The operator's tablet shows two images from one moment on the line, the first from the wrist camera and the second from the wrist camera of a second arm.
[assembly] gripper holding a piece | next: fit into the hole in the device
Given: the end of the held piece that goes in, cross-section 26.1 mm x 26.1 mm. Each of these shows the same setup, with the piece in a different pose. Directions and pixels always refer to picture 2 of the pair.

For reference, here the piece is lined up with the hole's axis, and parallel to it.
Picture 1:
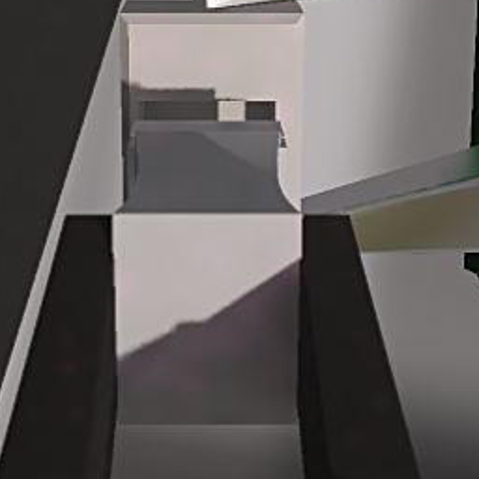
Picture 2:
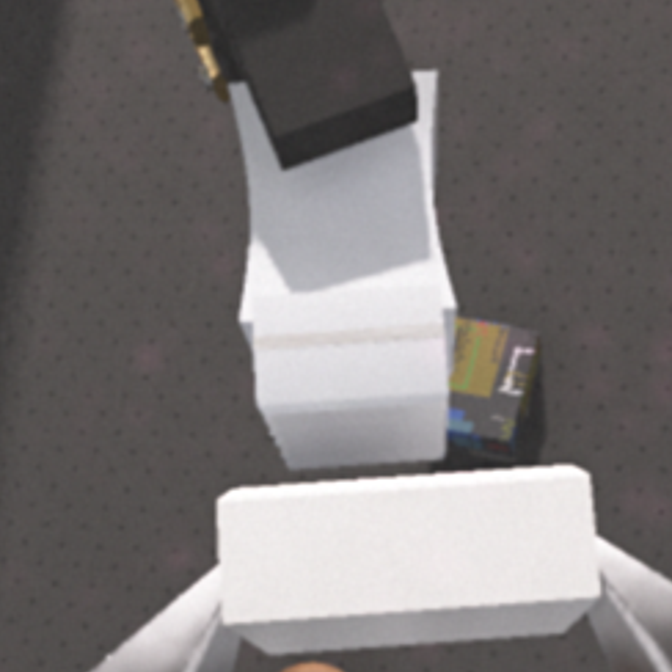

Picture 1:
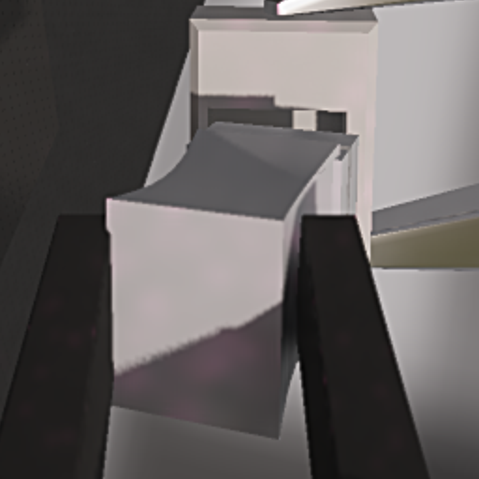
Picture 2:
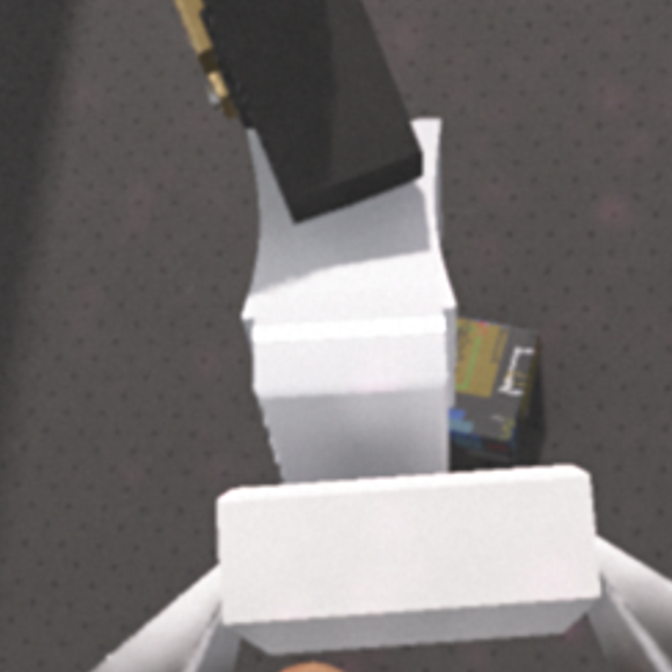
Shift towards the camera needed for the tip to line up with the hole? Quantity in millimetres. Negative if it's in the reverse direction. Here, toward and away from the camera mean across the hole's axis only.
-2.0
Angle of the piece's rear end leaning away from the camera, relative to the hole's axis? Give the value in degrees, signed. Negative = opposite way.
+14
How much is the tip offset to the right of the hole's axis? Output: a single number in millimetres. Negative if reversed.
-0.2
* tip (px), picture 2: (359, 443)

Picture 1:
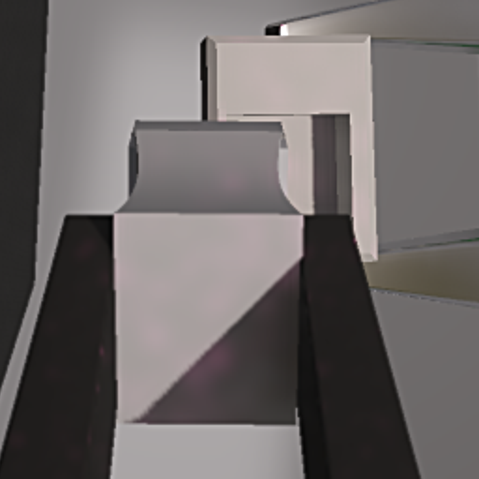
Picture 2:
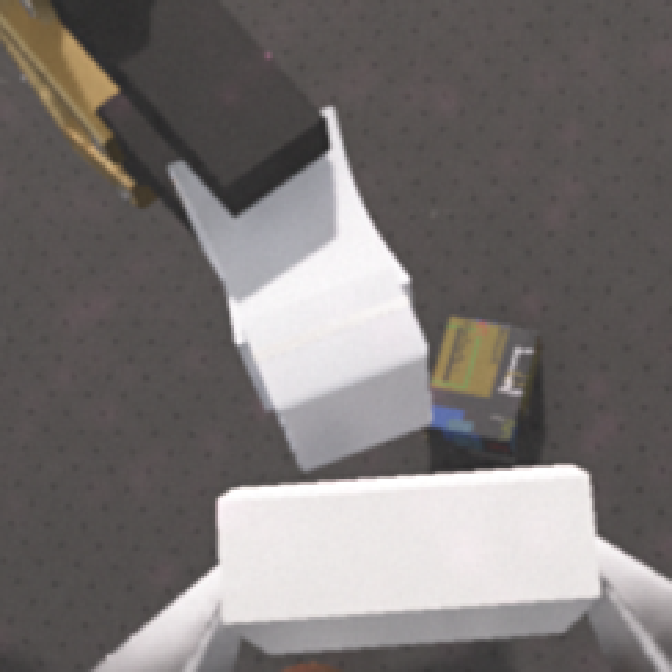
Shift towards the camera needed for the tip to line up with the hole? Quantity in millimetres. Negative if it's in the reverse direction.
+19.4
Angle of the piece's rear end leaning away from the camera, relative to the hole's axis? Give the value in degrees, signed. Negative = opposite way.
+7
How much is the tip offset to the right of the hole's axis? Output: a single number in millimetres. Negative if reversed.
+0.4
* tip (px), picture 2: (361, 418)

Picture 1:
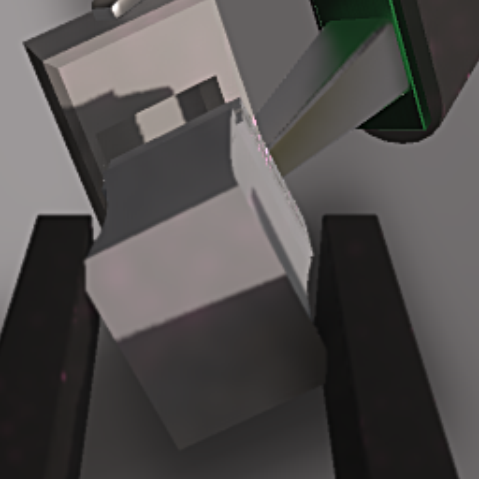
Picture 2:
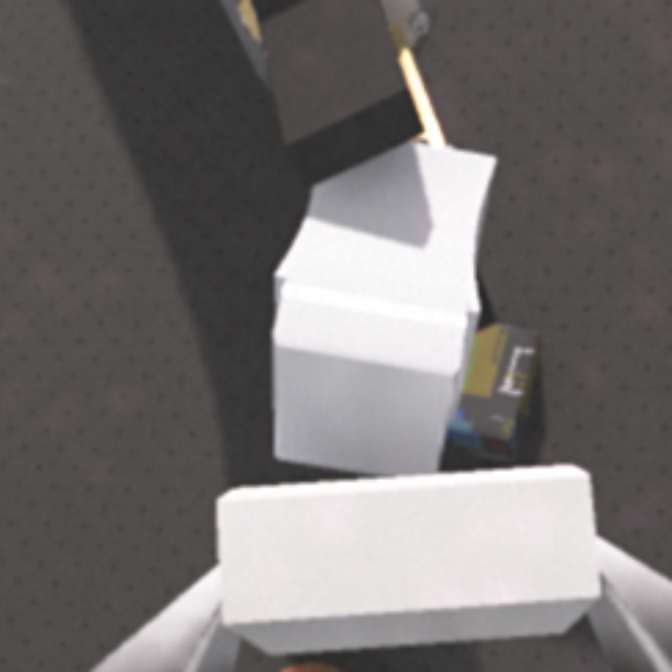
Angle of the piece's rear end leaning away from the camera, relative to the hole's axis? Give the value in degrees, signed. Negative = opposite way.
+21
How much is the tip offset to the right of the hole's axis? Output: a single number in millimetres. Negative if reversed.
0.0
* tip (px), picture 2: (359, 420)
